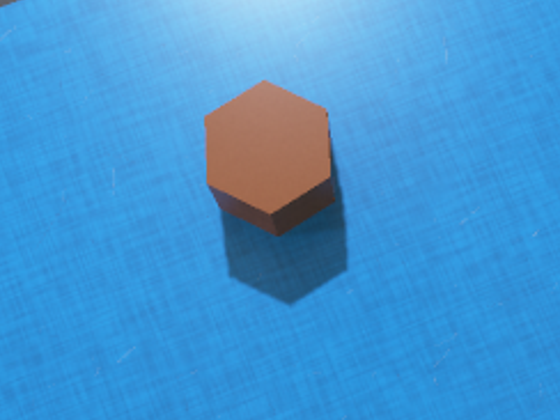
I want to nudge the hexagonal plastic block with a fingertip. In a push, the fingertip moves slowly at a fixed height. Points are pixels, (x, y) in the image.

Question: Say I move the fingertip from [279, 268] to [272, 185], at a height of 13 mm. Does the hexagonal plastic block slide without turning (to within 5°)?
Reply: Yes.
